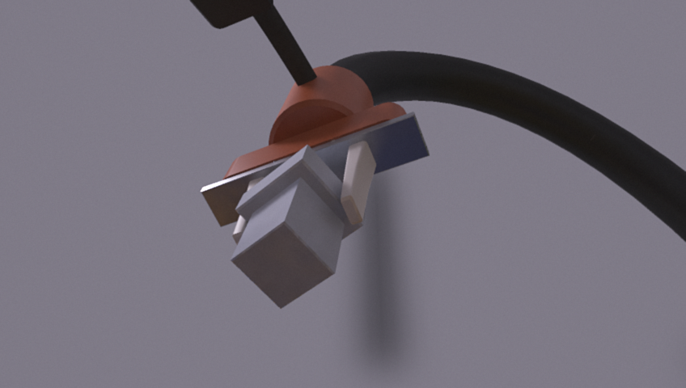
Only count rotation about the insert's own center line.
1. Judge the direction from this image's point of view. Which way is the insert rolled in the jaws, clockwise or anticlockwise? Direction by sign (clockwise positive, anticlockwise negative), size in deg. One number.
-17.8
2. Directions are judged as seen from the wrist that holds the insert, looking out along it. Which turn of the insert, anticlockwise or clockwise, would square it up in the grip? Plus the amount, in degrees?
anticlockwise, 17.8°
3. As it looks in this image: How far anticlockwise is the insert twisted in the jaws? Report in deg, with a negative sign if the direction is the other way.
17.8
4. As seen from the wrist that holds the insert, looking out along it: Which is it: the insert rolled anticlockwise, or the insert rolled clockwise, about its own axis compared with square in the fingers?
clockwise
